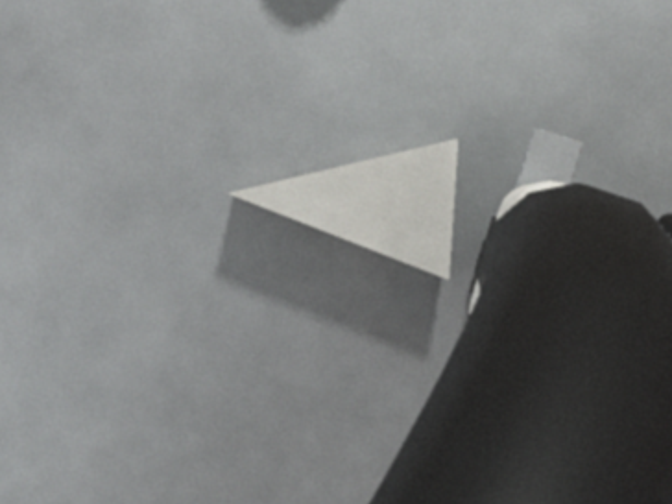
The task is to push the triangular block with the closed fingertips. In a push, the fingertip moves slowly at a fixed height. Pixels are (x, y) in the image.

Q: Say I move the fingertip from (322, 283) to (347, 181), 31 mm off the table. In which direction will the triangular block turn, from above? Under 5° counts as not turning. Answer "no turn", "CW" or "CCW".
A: CW
